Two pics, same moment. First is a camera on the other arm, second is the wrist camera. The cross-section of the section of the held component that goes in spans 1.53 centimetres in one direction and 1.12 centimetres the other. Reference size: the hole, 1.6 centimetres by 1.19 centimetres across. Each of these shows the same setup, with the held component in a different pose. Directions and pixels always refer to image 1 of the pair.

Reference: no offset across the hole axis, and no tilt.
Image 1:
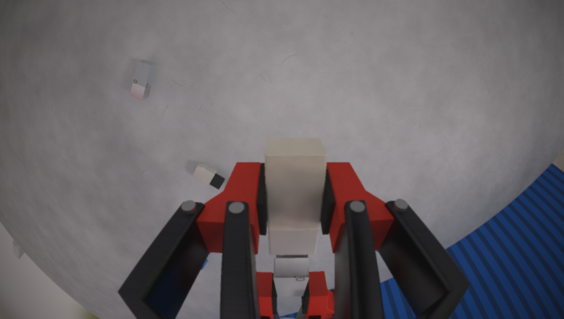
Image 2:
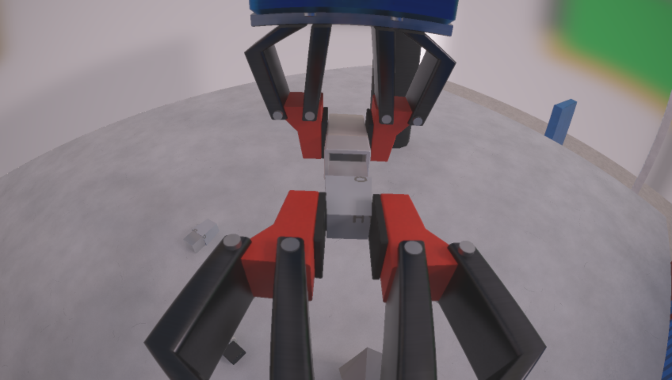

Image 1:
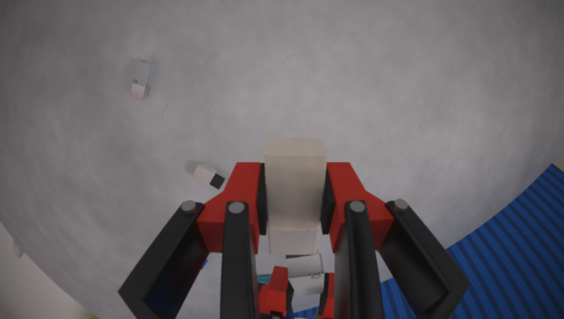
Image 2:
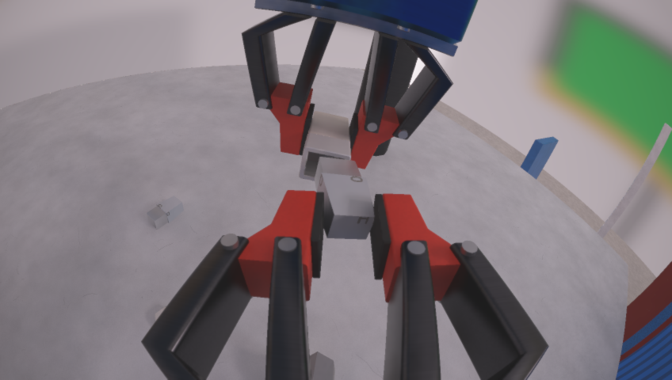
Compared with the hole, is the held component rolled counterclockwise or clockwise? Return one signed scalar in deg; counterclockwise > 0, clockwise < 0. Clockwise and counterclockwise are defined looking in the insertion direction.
0
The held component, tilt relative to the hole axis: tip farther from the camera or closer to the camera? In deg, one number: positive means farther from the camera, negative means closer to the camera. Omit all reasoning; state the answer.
-2
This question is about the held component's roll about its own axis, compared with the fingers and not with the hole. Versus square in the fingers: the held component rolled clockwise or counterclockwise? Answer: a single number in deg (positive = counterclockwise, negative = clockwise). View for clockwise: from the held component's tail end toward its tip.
-12
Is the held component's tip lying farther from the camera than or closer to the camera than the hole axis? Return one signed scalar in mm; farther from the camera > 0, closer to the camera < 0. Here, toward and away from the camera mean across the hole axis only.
-1.2
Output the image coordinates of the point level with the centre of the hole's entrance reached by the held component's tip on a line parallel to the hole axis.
(301, 244)
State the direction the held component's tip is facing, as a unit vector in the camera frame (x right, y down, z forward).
[-0.19, -0.88, -0.43]

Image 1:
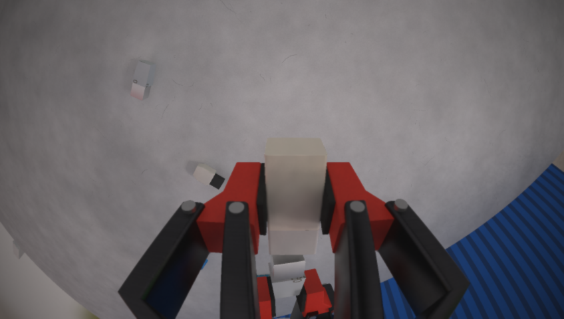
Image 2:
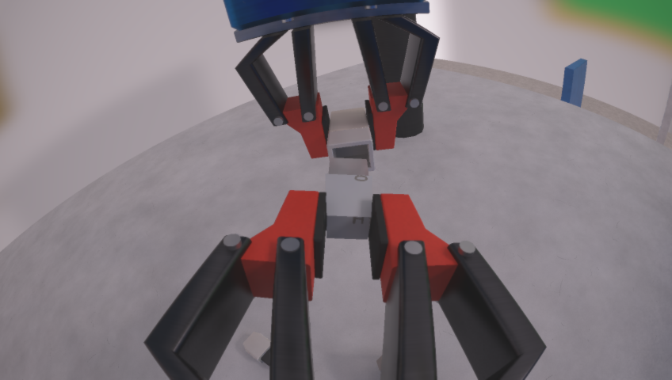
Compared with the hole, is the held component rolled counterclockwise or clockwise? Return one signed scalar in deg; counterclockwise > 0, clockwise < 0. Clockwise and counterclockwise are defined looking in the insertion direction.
-11
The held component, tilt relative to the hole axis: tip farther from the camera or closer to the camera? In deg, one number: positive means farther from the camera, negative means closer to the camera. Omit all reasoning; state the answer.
-3
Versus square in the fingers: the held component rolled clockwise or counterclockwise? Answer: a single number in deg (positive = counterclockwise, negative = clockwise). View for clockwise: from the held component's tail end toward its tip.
0
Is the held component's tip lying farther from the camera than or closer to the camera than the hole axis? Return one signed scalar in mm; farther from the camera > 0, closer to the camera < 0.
0.0
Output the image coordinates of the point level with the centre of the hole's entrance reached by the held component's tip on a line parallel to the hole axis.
(287, 242)
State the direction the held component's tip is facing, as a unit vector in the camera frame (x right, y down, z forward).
[0.02, -0.88, -0.47]

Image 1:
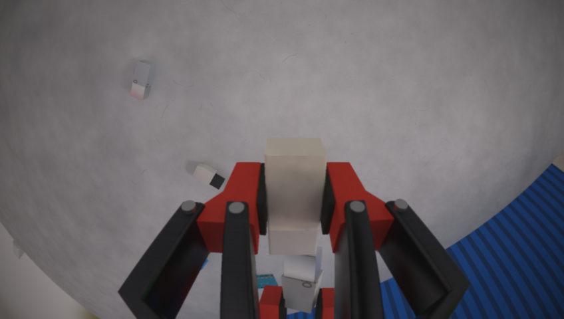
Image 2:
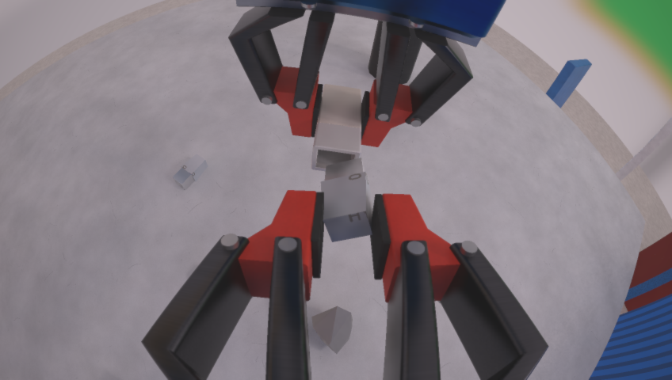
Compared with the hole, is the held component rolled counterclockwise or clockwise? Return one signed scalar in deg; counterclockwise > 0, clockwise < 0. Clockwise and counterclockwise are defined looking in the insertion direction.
24
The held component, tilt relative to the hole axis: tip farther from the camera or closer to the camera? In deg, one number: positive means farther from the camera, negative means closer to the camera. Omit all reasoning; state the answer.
20
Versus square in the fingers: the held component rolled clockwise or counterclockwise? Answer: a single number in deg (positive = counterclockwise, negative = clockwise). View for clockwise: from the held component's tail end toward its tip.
17
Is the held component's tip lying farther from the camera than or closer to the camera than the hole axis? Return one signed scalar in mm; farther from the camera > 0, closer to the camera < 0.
0.6
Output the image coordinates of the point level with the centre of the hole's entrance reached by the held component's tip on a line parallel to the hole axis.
(304, 241)
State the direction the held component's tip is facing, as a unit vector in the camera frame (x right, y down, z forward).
[0.00, -1.00, -0.08]
